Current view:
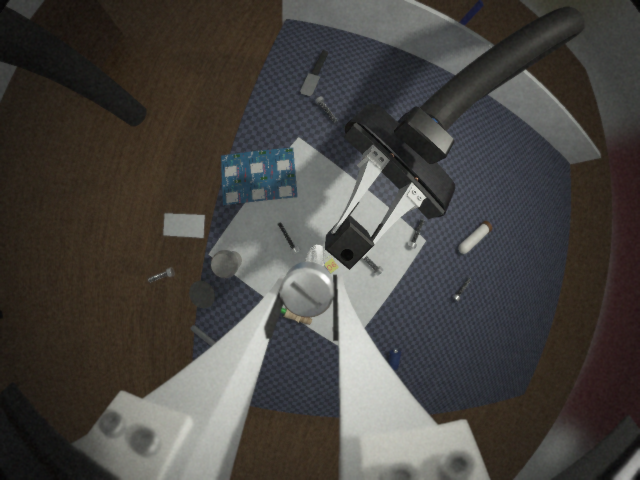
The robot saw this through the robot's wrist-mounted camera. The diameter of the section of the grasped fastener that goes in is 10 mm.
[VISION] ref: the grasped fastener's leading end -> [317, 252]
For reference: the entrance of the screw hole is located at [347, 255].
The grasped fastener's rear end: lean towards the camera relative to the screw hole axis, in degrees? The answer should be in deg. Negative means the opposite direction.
6

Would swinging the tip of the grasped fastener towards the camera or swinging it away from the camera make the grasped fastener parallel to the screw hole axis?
Towards

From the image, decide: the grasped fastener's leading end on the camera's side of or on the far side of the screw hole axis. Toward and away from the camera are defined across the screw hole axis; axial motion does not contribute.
Camera's side

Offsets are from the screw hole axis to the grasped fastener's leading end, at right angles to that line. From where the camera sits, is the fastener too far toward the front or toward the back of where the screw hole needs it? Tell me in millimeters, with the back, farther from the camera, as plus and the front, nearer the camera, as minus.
-18.7 mm

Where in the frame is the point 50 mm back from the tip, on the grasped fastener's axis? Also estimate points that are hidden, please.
[309, 282]

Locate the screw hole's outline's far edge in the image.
[347, 261]

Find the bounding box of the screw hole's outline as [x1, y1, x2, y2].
[340, 248, 353, 261]

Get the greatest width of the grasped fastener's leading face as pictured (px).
16 px

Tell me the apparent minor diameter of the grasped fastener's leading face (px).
16 px

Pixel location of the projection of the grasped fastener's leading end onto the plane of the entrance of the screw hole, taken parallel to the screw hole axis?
[320, 232]
